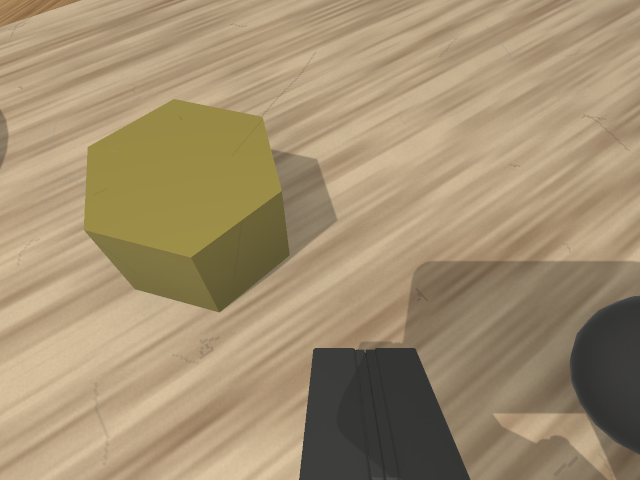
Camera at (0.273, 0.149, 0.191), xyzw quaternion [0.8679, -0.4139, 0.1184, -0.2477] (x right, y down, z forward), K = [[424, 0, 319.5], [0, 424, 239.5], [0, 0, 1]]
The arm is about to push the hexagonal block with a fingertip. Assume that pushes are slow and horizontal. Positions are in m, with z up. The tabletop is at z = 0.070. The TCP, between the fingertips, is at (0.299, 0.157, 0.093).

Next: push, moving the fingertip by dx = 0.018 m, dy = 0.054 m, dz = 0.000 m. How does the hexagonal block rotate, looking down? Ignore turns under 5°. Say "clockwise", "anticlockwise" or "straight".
anticlockwise

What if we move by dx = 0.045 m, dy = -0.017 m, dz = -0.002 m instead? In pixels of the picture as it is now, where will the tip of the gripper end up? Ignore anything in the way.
(516, 277)

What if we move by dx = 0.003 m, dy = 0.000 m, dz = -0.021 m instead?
(363, 381)

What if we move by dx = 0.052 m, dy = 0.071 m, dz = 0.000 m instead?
(283, 111)

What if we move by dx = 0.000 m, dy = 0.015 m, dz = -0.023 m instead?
(313, 357)
